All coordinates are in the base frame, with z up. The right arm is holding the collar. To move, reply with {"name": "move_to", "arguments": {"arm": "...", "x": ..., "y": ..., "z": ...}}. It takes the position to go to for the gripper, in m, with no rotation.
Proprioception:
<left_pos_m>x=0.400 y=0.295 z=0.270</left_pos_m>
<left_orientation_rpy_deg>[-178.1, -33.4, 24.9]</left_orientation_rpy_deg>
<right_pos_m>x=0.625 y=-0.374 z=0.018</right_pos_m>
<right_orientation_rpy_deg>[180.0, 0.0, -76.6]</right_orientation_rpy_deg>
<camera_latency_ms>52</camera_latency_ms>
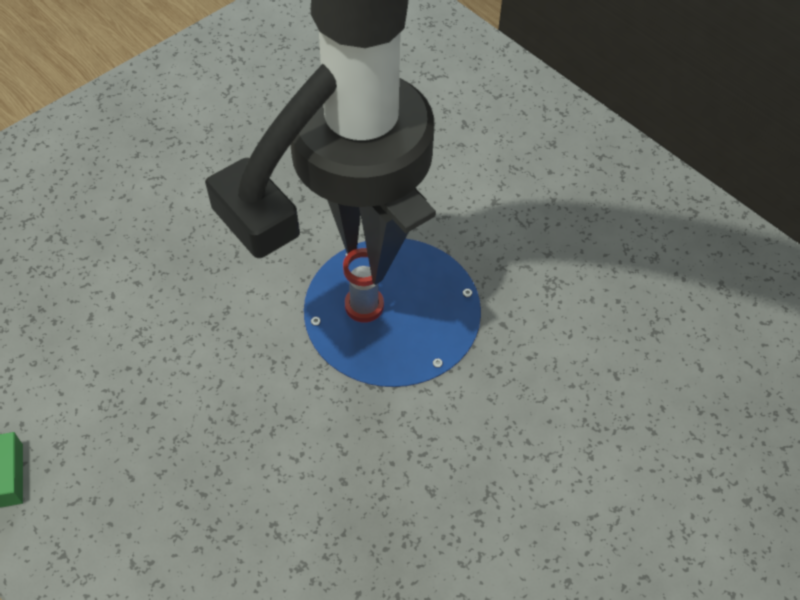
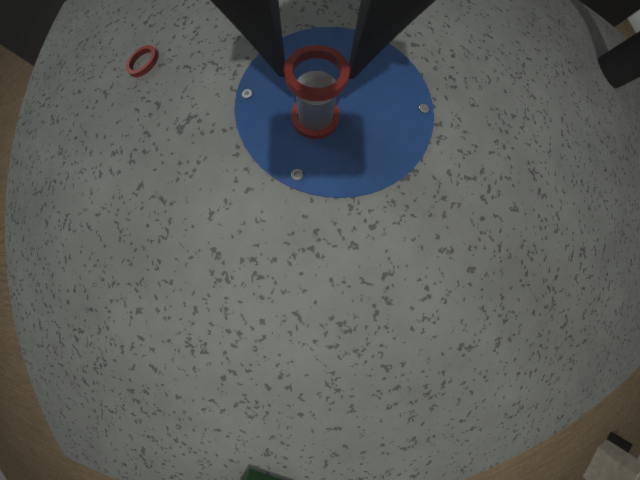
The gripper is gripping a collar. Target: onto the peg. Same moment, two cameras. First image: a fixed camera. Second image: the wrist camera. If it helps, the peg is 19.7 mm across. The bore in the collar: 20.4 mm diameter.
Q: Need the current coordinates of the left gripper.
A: x=0.400 y=0.295 z=0.270
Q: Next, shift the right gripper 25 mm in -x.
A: {"name": "move_to", "arguments": {"arm": "right", "x": 0.600, "y": -0.374, "z": 0.018}}
